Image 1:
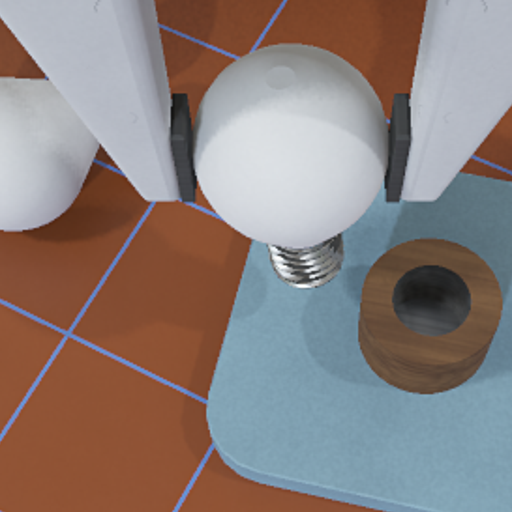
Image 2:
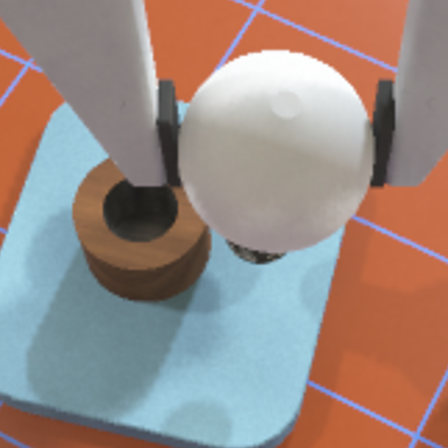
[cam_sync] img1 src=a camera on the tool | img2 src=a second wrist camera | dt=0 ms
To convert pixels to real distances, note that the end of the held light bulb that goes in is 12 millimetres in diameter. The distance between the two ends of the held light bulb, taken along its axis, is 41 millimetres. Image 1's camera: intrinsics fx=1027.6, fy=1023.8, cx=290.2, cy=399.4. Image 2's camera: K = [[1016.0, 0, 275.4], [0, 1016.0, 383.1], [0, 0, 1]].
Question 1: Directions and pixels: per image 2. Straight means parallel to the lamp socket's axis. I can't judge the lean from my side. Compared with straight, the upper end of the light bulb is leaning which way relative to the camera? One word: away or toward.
toward
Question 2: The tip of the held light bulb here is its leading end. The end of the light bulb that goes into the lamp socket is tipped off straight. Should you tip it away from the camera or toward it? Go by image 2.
toward
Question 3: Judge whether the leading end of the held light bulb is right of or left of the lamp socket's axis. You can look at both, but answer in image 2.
right
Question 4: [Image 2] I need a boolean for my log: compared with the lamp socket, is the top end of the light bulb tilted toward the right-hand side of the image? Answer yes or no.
yes
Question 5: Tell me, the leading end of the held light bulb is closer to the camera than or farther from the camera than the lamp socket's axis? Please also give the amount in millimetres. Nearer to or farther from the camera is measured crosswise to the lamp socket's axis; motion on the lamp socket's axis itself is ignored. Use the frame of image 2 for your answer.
closer, 8.2 mm
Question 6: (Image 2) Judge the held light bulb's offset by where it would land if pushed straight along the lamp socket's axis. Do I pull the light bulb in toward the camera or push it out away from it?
Push it out away from the camera, 8.2 mm.
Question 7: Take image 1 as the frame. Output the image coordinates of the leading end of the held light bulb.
x=307, y=259
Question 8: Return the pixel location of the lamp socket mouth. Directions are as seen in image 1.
x=431, y=300
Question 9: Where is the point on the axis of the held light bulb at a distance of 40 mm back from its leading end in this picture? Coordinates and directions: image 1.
x=280, y=83
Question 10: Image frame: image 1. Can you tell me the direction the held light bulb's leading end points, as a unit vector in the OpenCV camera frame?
[0.10, 0.43, 0.90]
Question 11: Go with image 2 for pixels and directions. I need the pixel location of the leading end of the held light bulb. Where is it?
x=259, y=232
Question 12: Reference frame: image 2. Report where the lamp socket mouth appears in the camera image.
x=140, y=208
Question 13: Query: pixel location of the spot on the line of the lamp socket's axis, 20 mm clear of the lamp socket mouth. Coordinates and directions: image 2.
x=126, y=142
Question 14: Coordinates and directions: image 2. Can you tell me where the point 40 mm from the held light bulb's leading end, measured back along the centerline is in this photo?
x=285, y=108
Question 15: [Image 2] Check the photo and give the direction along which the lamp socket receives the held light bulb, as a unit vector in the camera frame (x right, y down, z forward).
[-0.02, 0.33, 0.94]
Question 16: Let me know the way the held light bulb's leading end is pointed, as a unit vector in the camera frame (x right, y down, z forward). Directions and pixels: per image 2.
[-0.10, 0.24, 0.96]
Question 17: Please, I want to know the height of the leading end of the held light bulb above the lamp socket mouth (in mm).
3.2 mm
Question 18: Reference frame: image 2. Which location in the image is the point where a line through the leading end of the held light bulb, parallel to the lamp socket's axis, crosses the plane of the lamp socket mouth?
x=259, y=241
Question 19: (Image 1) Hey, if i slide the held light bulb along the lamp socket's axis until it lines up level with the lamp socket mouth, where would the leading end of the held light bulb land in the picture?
x=307, y=268
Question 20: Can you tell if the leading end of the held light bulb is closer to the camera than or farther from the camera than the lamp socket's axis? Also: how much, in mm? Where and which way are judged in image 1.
farther, 3.3 mm
